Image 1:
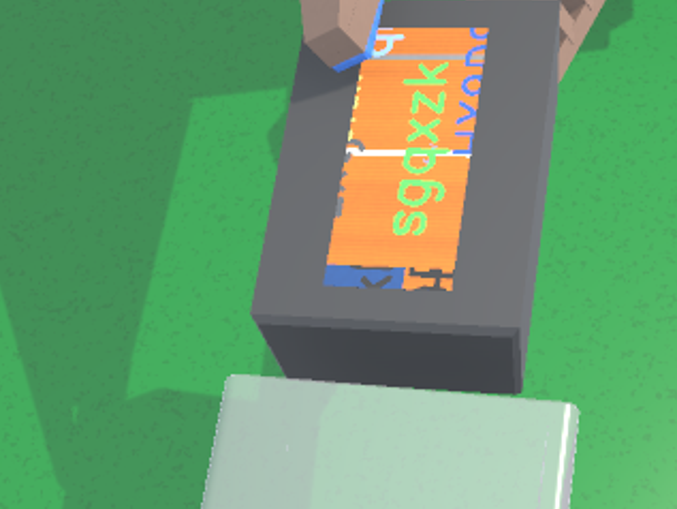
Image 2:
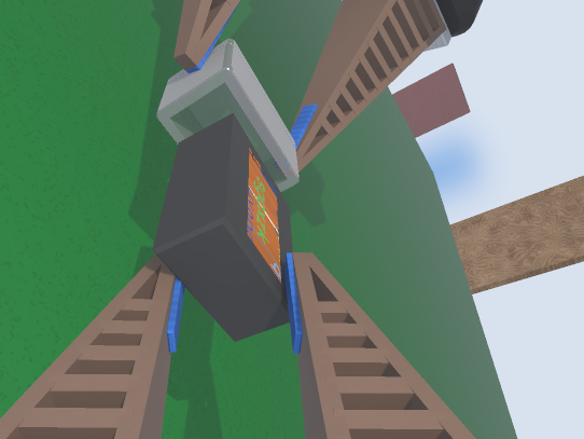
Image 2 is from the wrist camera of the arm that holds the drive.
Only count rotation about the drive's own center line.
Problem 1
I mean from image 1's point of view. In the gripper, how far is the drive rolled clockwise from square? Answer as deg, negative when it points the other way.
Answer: 31

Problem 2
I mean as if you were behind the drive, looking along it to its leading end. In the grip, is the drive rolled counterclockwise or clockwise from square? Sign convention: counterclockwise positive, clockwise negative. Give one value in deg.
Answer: 31

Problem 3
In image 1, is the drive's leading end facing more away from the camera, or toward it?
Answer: Toward

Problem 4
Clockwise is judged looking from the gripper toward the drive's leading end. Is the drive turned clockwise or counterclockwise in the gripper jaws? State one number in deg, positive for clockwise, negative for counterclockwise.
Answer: -31

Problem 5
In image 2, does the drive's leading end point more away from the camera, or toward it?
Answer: Away

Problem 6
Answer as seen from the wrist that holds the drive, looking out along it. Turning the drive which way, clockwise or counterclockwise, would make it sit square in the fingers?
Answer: Clockwise
